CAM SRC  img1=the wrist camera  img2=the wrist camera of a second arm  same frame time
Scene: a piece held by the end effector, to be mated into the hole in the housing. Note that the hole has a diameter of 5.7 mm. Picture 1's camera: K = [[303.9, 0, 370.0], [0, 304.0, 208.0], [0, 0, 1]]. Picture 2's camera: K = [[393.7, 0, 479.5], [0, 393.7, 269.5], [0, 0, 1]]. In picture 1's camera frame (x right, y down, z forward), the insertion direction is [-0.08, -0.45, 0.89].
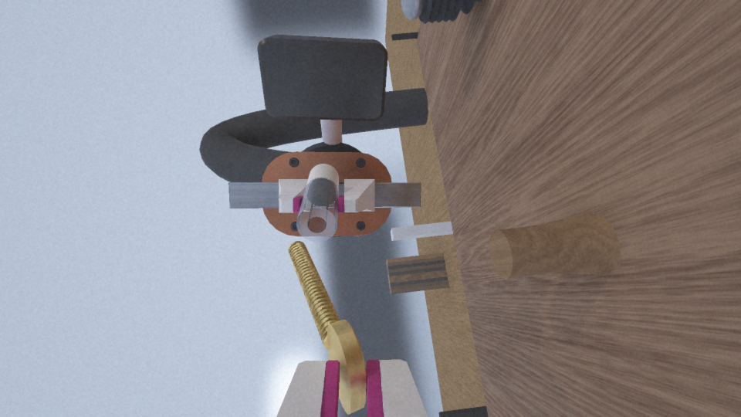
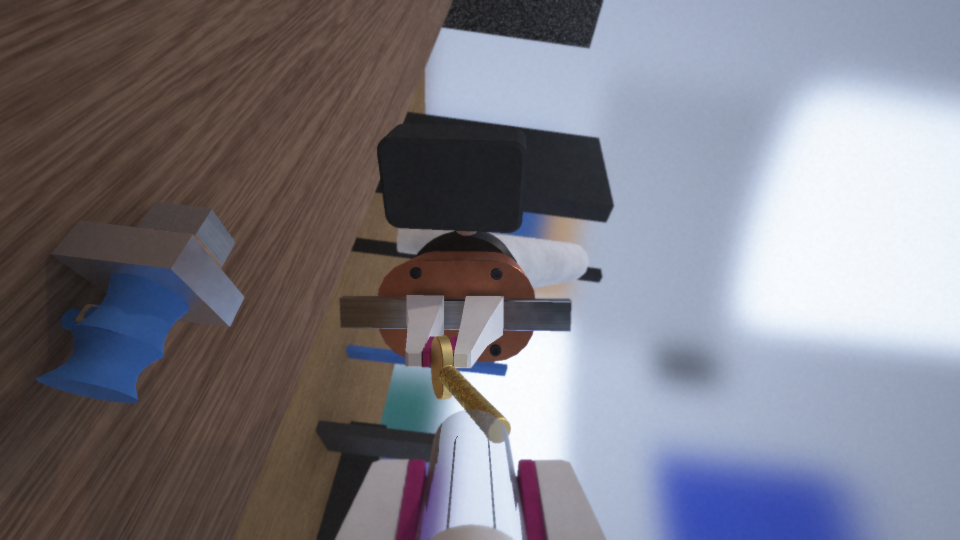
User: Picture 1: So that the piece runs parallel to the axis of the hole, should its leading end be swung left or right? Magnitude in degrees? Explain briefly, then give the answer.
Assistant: Leading end at [296, 247]
30 mm back along its center line: [331, 330]
If it were straight, that would be at [275, 337]
The difference has a component of 53.7 px right
At about 5.15 px/mm, that's 53.7 / 5.15 = 10.4 mm
Its rear end leans asin(10.4 / 30) = 20° that way, so its leading end points left
=> right, 20 degrees

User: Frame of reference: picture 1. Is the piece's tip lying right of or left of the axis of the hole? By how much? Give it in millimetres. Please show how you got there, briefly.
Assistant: Leading end at [296, 247], hole at [317, 225]
Gap along the axis ≈ 8.8 mm
Pushed straight in, it lands at [300, 231]
Its miss has a component of 14.9 px left
Scale that way ≈ 3.35 px/mm
Offset = 14.9 / 3.35 = 4.4 mm
=> left, 4.4 mm

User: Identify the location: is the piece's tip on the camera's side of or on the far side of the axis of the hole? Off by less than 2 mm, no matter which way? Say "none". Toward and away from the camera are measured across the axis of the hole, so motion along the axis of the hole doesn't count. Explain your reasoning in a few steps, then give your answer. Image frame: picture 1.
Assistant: Picture 1: leading end at [296, 247], hole at [317, 225]
Picture 2: leading end at [499, 431], hole at [471, 446]
Let g be the gap along the axis, d the offset away from picture 1's camera, and s the offset to the right in picture 1
s ≈ -4.5 mm
In picture 1 it looks 7.1 mm out along the axis: 0.51 g + 0.86 d + 0.04 s = 7.1
In picture 2 it looks 2.5 mm out along the axis: 0.5 g - 0.84 d - 0.19 s = 2.5
Solving: g = 8.8 mm, d = 3.3 mm
=> far side
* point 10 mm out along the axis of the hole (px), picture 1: [314, 243]
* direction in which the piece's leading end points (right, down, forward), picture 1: [-0.42, -0.45, 0.79]
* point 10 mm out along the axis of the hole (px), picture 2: [472, 416]
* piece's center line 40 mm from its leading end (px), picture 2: [440, 365]
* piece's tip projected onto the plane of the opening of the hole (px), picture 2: [503, 459]

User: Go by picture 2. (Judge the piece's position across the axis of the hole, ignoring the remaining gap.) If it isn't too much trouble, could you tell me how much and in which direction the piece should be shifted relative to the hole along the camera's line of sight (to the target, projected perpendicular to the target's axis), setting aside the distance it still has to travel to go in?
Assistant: 2.6 mm toward the camera

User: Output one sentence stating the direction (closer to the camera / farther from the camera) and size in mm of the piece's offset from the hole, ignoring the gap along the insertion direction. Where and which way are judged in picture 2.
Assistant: The piece is 2.6 mm farther from the camera.
